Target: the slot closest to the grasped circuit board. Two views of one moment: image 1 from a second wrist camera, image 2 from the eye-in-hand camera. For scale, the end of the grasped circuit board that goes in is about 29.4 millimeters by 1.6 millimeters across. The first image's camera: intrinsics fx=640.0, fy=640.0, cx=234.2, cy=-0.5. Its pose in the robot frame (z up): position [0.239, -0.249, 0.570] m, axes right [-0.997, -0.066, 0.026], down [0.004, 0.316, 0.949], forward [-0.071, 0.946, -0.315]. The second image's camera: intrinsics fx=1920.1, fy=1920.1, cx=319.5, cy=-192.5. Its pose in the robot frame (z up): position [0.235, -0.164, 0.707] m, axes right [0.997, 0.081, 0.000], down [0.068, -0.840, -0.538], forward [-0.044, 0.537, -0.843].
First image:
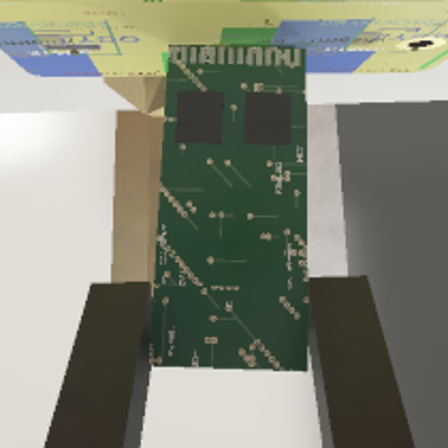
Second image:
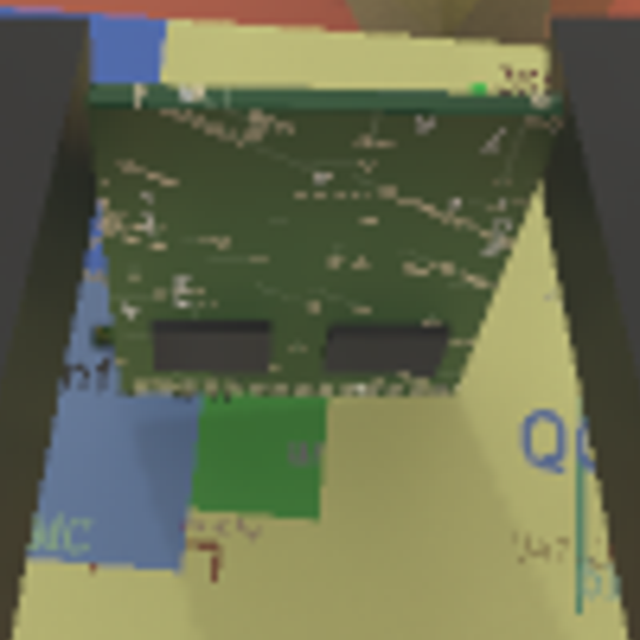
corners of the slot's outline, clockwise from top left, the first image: (181, 44), (317, 43), (315, 45), (181, 47)
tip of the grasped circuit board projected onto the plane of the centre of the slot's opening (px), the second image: (287, 390)
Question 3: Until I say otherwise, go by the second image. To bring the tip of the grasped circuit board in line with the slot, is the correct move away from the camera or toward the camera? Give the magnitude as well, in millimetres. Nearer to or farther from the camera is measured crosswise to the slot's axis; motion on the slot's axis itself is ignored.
away, 4 mm
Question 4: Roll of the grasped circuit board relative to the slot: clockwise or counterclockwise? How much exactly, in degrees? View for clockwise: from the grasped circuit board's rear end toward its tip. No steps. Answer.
counterclockwise, 5°
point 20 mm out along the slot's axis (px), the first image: (252, 137)
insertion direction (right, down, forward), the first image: [-0.03, -0.95, 0.32]
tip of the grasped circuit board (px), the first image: (237, 46)
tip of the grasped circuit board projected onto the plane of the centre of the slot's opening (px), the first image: (237, 41)
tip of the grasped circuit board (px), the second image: (287, 387)
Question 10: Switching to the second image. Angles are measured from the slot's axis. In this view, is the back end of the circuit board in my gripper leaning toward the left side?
No
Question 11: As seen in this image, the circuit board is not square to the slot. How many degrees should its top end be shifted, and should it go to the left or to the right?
3 degrees, to the left
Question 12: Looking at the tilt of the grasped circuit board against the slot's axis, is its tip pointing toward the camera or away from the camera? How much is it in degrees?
0°
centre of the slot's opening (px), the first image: (249, 45)
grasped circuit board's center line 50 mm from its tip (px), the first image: (230, 302)
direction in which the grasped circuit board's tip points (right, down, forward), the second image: [-0.05, 0.54, 0.84]
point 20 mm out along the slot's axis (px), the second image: (251, 274)
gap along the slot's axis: 1 mm
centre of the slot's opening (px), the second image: (257, 349)
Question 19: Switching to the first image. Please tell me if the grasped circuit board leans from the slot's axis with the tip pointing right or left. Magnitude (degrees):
right, 3°
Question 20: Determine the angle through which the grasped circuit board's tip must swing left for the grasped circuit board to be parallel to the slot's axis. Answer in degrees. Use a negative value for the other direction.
3
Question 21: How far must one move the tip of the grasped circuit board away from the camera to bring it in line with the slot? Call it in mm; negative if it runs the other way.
4
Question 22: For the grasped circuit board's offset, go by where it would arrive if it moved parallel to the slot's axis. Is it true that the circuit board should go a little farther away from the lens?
Yes
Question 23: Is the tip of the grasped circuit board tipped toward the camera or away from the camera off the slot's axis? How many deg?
0°
